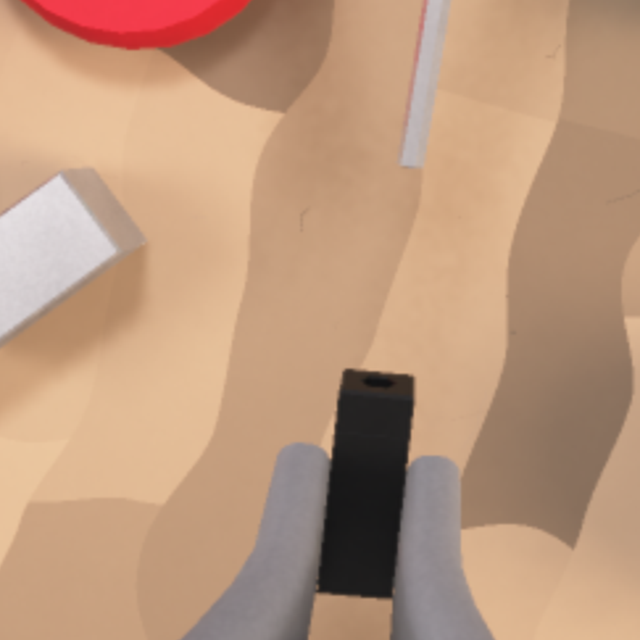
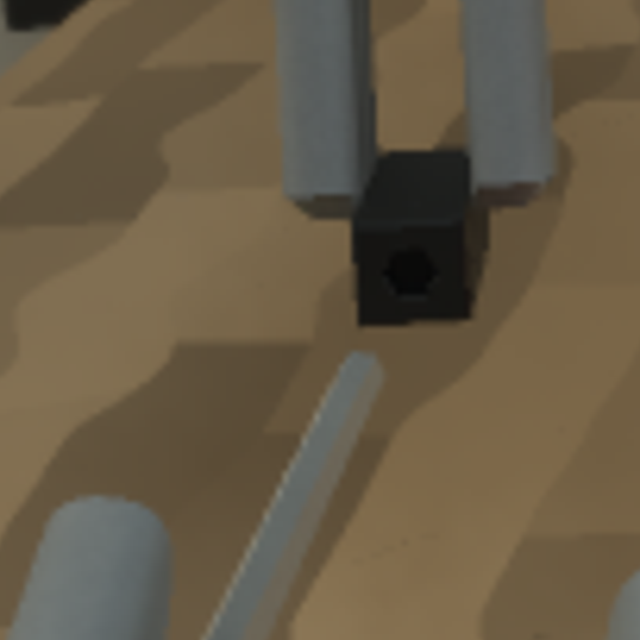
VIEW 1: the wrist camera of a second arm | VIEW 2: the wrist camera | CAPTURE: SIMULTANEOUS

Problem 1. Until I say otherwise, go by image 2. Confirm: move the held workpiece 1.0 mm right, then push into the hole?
No. Swing the held workpiece's tail end 2° right, pivoting on its tip. Turn it 10° counterclockwise, as seen from its tail end. Then make that move, and push it straight in.
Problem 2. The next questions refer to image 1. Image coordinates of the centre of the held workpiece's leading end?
[409, 166]
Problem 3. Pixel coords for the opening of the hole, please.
[378, 381]
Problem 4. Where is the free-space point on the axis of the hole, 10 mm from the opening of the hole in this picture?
[387, 297]
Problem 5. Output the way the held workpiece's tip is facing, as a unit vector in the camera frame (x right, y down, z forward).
[-0.16, 0.98, 0.06]
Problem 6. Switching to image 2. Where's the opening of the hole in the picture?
[410, 274]
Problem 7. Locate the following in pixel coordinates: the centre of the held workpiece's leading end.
[362, 372]
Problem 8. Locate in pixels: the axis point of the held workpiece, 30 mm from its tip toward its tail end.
[276, 551]
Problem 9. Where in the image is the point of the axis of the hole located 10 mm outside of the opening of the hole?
[397, 312]
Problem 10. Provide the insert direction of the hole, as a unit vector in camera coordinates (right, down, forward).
[0.03, -0.10, 0.99]
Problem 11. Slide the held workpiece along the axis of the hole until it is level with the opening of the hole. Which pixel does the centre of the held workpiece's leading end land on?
[398, 266]
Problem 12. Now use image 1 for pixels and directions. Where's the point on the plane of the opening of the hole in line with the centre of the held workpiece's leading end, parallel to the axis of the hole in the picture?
[385, 384]
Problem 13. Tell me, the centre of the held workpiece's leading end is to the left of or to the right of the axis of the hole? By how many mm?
Right, 0.8 mm
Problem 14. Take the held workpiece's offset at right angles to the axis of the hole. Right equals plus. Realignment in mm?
-0.8 mm
